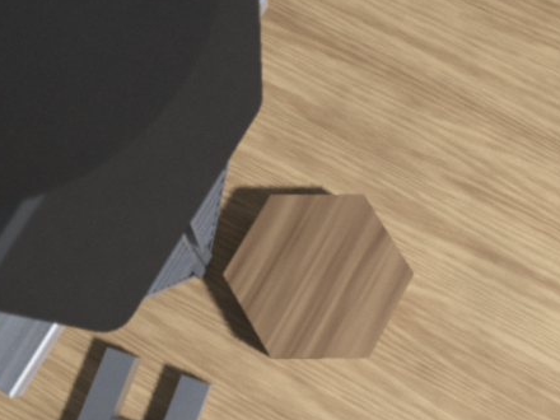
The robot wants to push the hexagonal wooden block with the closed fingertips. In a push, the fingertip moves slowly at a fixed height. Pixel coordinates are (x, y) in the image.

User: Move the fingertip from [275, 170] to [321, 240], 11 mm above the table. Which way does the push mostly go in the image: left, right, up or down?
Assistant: down

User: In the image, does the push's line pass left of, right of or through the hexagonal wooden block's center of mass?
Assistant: Right of it

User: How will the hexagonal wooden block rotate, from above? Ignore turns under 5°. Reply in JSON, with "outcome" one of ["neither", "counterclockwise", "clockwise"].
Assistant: {"outcome": "clockwise"}
